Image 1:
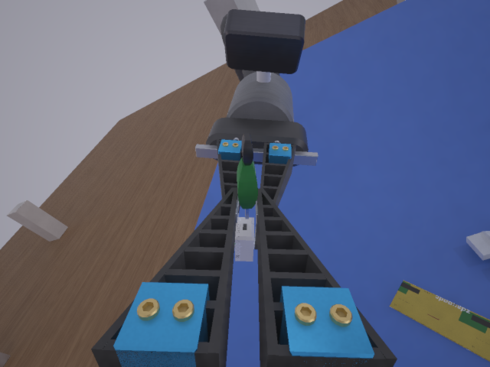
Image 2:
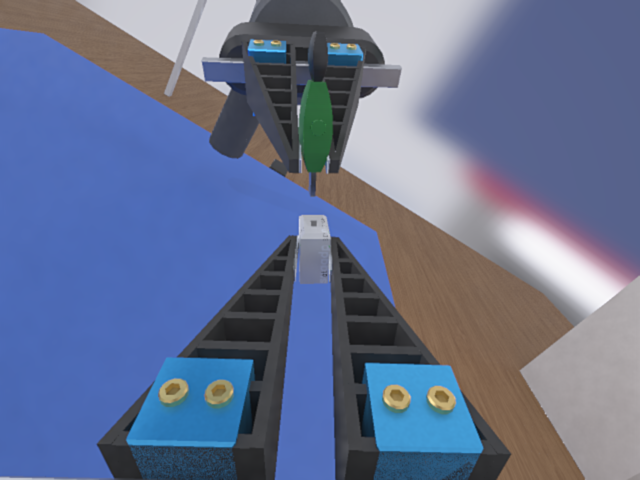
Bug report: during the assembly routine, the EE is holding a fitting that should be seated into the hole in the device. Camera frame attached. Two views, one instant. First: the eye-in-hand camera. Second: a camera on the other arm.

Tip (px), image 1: (246, 216)
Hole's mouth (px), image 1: (244, 226)
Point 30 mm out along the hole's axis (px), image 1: (245, 187)
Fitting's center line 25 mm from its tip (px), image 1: (247, 182)
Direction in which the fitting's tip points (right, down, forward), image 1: [0.00, 0.74, 0.68]
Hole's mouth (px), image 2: (314, 223)
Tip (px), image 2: (311, 194)
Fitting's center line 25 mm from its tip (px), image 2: (314, 123)
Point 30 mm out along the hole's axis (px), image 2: (317, 144)
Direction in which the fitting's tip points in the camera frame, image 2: [-0.05, 0.87, 0.48]
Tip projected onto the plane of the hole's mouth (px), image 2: (311, 221)
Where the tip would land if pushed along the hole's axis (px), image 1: (246, 229)

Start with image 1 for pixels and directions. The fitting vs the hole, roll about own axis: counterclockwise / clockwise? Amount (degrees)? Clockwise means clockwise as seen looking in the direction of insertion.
Can't tell exactly from this view: somewhere between 24 degrees clockwise and 16 degrees counterclockwise. I'd look again from closer, or from another side.

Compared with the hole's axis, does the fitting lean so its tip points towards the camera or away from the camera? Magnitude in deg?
3 degrees away

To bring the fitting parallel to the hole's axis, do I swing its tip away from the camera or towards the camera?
Towards

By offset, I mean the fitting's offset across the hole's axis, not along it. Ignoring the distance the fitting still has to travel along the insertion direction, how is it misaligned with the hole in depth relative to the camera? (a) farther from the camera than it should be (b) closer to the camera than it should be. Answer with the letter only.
b

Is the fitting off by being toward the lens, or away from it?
Toward the lens, 1.8 mm.

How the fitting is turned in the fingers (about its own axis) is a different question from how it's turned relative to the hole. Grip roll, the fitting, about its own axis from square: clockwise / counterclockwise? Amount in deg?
Can't tell exactly from this view: probably between 23 degrees clockwise and 17 degrees counterclockwise. I'd look again from closer, or from another side.
